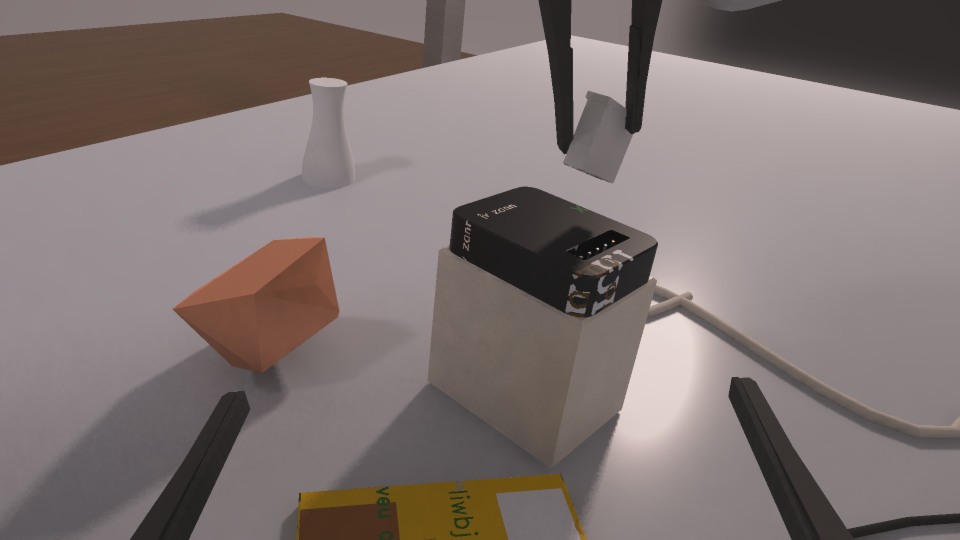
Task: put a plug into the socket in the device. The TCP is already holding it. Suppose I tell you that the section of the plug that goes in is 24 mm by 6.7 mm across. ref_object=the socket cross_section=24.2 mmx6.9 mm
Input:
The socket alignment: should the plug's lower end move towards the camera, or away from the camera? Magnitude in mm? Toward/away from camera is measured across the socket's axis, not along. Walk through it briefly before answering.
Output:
Leading end at (588, 174), socket at (598, 244)
Gap along the axis ≈ 14.7 mm
Pushed straight in, it lands at (580, 219)
Its miss has a component of 21.0 px away from the camera
Scale that way ≈ 1.35 px/mm
Offset = 21.0 / 1.35 = 15.6 mm
Answer: Towards, 15.6 mm
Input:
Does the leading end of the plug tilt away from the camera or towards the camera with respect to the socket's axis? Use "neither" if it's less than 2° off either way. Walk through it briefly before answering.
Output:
If it were straight, the plug would be seen about 71° from end-on
It's seen about 91° from end-on
Its top leans 91 - 71 = 20° away from the camera, so its leading end points towards the camera
Answer: Towards
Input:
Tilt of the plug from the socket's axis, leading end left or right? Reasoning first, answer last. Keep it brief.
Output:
Leading end at (588, 174)
20 mm back along its center line: (614, 109)
If it were straight, that would be at (602, 107)
The difference has a component of 12.3 px right
At about 3.51 px/mm, that's 12.3 / 3.51 = 3.5 mm
Its top leans asin(3.5 / 20) = 10° that way, so its leading end points left
Answer: Left
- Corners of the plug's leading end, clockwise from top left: (561, 163), (581, 170), (613, 184), (595, 177)
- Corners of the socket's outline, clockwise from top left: (564, 251), (611, 229), (630, 237), (585, 260)
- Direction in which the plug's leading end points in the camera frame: [-0.35, 0.92, 0.17]
